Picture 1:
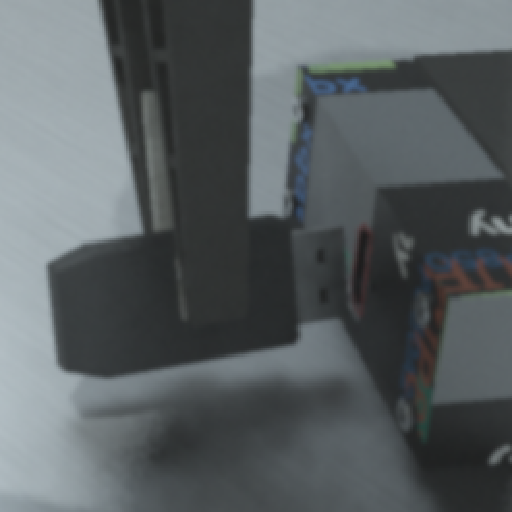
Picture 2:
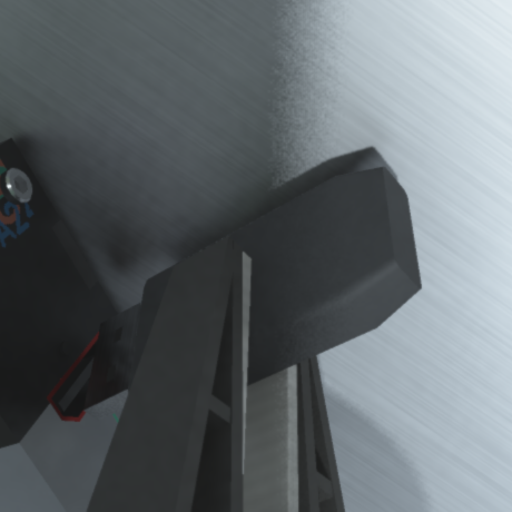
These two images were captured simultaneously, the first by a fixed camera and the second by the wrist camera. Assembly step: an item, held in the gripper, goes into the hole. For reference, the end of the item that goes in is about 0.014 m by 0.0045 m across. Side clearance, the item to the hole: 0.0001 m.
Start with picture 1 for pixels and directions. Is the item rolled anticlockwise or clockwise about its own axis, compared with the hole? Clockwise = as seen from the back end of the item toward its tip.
anticlockwise
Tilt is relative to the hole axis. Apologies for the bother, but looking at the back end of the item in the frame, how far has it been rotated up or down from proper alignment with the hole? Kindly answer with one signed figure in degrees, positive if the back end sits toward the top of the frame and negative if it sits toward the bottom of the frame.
-4.9°
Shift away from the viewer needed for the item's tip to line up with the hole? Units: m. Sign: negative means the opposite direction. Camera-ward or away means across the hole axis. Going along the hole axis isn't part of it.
0.0000
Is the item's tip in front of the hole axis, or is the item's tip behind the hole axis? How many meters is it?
0.0000 m
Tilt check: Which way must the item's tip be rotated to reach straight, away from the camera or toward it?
The tip must be rotated 6.4° toward the camera.
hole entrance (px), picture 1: [360, 267]
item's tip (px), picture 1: [341, 269]
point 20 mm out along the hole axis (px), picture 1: [233, 276]
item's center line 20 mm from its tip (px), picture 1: [219, 289]
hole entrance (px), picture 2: [85, 380]
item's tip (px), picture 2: [103, 374]
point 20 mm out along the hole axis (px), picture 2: [211, 341]
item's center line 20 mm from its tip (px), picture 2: [220, 315]
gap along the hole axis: 0.0031 m
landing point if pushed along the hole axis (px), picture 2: [85, 379]
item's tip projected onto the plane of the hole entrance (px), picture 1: [360, 267]
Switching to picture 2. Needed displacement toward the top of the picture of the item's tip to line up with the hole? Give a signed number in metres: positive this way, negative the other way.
-0.0001
